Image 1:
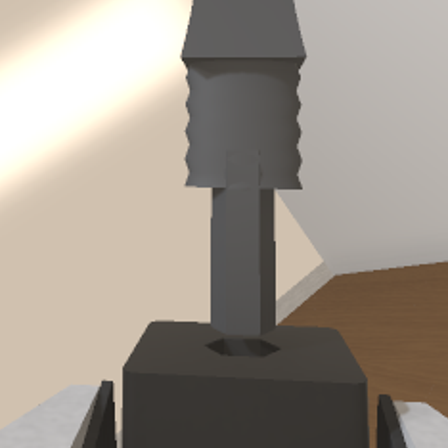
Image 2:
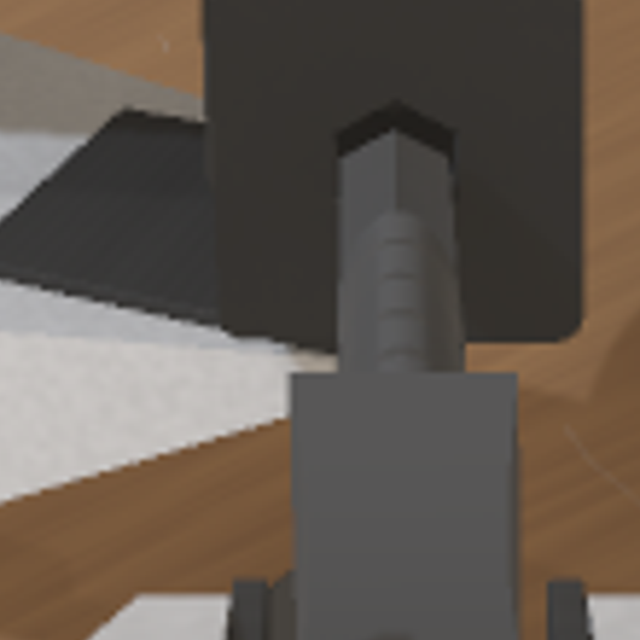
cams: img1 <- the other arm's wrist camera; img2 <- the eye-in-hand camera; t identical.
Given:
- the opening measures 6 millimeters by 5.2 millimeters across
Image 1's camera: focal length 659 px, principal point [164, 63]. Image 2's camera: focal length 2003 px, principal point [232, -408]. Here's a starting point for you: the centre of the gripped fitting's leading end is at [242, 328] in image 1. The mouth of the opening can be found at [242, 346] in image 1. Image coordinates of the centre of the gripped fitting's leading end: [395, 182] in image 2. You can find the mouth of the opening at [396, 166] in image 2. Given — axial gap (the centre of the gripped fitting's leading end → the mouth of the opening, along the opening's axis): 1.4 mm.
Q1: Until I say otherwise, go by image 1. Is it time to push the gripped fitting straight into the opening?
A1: Yes. It's lined up and straight, so push it straight in.
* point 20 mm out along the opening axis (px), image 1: [241, 96]
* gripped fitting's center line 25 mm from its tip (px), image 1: [242, 21]
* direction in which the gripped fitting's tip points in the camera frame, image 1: [-0.02, 0.99, -0.16]
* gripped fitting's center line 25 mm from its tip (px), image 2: [408, 591]
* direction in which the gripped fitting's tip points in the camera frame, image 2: [0.06, -0.21, 0.98]
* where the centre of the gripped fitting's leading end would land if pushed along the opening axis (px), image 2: [394, 167]
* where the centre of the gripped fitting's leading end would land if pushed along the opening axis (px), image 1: [243, 347]
